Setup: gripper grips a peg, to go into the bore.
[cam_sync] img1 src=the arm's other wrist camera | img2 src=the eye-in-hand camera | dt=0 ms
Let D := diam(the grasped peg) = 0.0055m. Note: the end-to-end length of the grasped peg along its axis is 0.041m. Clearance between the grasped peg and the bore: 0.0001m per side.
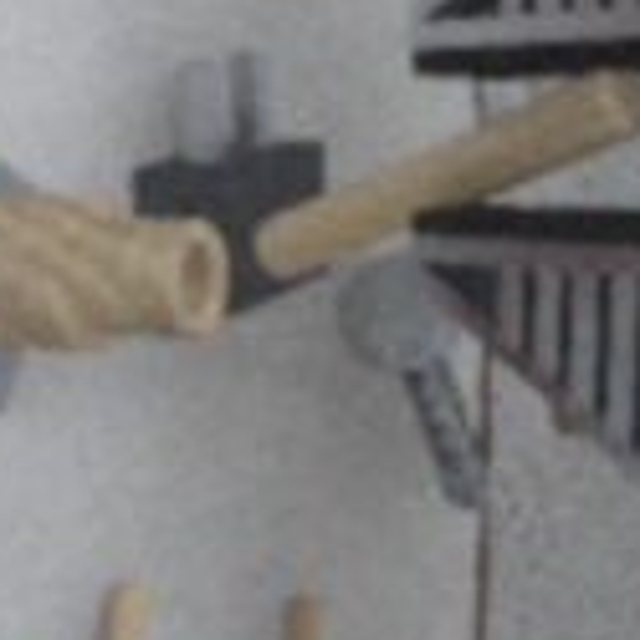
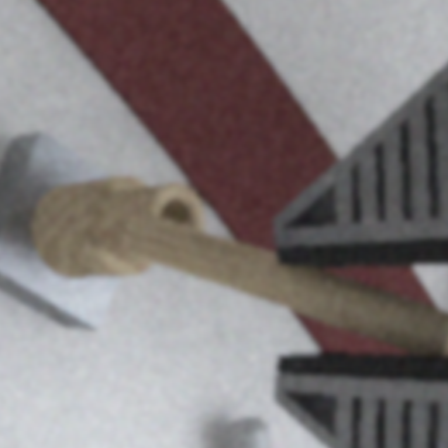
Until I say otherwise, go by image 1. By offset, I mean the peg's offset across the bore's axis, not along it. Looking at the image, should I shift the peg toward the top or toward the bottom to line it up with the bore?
Shift it toward the bottom of the image.
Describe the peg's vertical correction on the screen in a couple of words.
Move it down
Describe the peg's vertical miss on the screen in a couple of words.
Too far up
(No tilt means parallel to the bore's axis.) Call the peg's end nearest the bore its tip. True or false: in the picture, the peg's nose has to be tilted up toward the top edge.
True
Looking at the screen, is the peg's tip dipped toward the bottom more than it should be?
Yes
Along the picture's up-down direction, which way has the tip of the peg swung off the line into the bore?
Downward
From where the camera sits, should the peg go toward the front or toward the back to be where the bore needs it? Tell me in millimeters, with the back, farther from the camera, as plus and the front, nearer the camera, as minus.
-9.3 mm
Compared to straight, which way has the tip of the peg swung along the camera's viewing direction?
Away from the camera
